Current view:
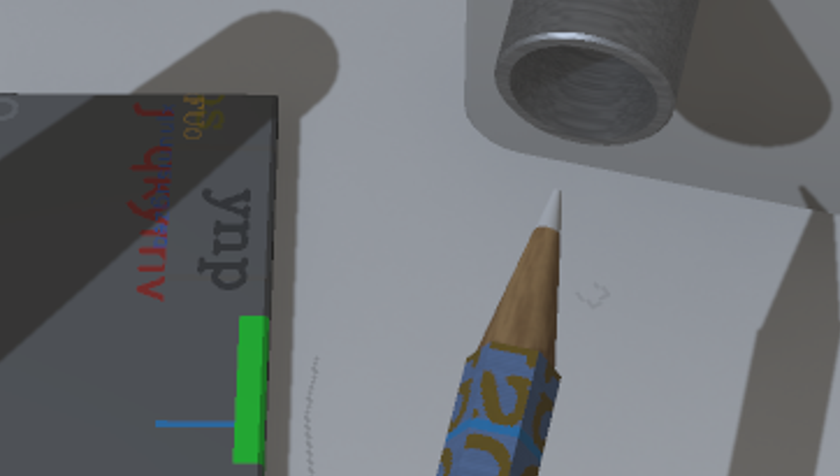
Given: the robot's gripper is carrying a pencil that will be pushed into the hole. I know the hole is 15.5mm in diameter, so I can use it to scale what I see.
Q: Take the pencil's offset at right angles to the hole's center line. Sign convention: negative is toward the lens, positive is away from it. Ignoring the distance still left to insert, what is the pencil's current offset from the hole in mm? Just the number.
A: 1

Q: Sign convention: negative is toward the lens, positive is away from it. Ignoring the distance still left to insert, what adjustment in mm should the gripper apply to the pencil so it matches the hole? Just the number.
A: -1

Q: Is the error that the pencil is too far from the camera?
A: Yes
